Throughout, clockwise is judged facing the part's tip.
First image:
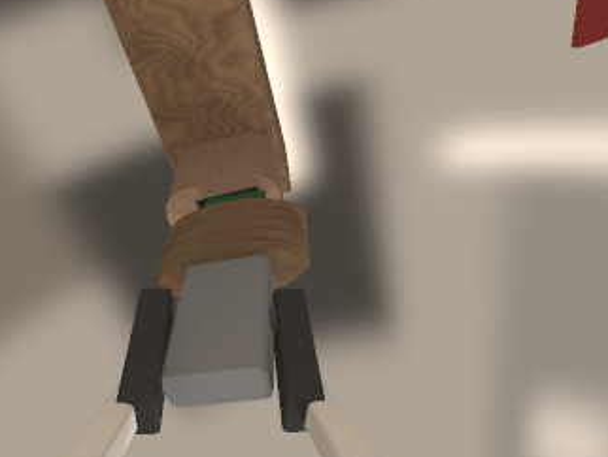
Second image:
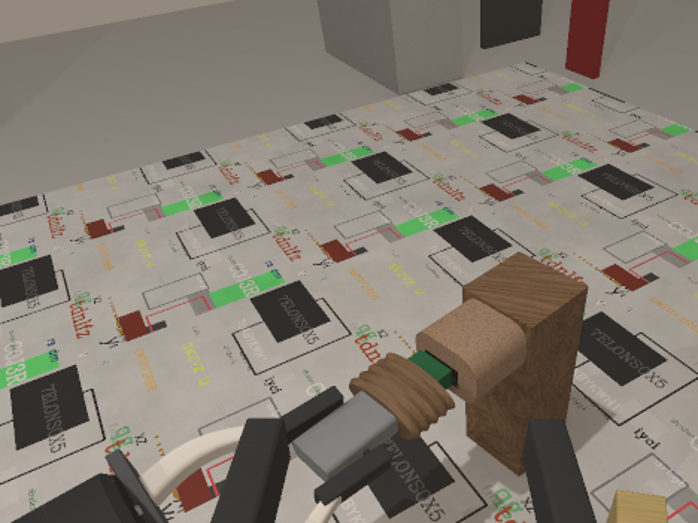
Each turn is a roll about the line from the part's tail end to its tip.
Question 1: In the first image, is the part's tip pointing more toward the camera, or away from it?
Away

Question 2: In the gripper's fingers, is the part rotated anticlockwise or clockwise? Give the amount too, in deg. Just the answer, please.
Clockwise, 15°

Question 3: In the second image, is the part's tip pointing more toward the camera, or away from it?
Away

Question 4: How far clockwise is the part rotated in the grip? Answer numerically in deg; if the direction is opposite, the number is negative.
15
